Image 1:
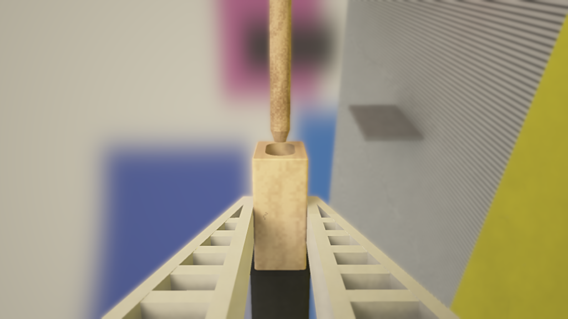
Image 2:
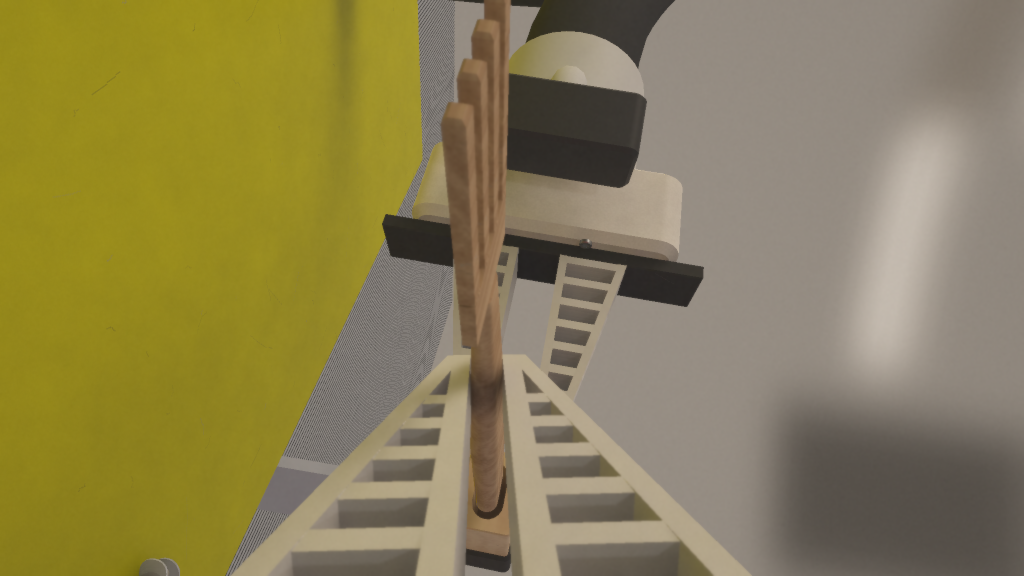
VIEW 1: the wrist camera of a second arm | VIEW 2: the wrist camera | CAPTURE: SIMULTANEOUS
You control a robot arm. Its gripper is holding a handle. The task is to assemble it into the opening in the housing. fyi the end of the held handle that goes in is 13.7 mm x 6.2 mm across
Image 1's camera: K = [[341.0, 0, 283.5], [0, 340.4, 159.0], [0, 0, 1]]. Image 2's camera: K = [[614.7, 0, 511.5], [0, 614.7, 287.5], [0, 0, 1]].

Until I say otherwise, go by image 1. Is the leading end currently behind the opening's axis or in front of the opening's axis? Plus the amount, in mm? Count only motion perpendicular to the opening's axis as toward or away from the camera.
1.0 mm behind
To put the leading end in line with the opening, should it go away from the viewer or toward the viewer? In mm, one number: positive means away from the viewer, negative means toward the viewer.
-1.0
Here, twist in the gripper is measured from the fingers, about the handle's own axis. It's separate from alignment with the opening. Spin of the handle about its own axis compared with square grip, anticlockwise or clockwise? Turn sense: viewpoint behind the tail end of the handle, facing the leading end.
Clockwise
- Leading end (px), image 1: [280, 139]
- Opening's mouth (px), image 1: [280, 148]
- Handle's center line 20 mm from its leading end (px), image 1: [280, 74]
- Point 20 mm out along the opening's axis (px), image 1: [280, 84]
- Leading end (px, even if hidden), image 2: [489, 490]
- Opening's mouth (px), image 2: [490, 489]
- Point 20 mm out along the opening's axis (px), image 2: [490, 471]
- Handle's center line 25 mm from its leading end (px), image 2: [489, 466]
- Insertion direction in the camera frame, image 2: [-0.03, 0.53, 0.85]
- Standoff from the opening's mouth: 2.8 mm
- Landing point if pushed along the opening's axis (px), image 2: [489, 493]
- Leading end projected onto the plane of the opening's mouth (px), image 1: [280, 148]
